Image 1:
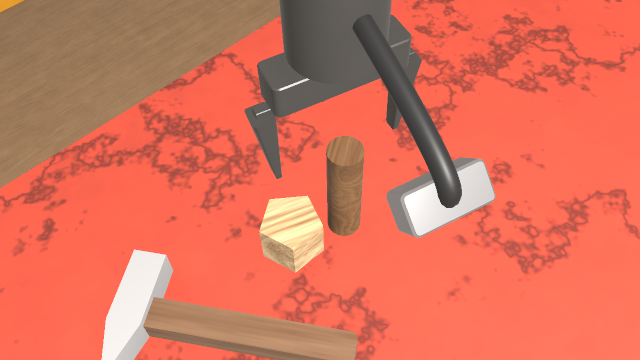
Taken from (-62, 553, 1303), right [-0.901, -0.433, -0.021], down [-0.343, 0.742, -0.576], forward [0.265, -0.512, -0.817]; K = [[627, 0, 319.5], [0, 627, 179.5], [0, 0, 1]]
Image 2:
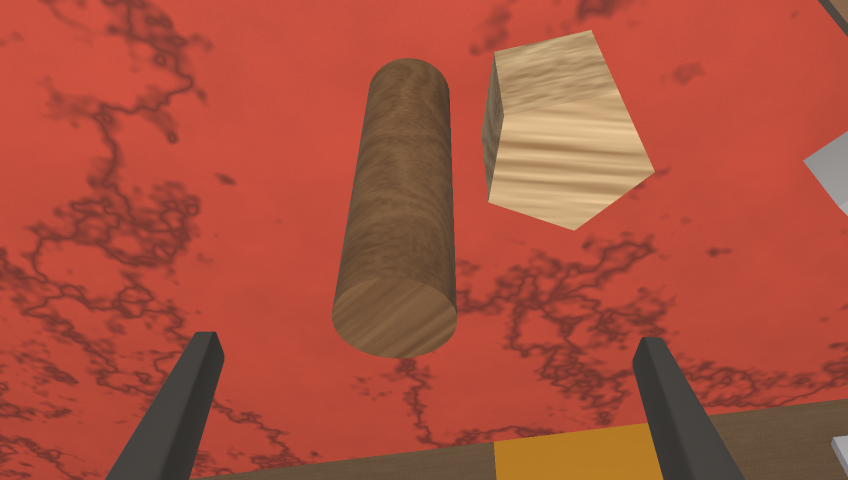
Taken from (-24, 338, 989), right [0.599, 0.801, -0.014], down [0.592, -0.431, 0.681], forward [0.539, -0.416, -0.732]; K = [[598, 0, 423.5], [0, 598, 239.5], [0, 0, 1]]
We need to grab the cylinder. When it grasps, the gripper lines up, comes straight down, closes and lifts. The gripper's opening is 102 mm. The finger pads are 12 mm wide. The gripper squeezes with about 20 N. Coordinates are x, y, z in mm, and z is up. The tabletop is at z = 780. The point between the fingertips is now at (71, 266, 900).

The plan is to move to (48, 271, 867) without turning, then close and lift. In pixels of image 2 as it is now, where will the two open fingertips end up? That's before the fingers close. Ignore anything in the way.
(198, 192) and (587, 196)

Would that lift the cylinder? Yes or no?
No

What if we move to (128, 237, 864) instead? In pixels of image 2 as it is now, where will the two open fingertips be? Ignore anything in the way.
(316, 372) and (598, 376)

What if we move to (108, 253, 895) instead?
(291, 410) and (639, 415)

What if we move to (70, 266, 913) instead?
(204, 391) and (650, 397)
